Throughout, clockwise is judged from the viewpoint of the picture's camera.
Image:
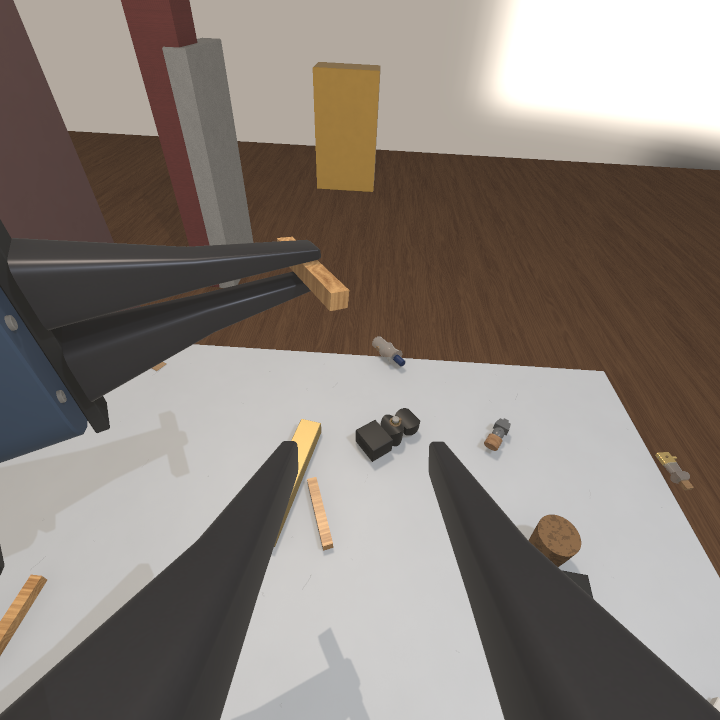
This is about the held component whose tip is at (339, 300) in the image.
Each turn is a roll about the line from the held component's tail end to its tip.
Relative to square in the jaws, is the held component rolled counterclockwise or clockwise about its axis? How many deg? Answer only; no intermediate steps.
clockwise, 6 degrees
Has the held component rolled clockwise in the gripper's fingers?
yes
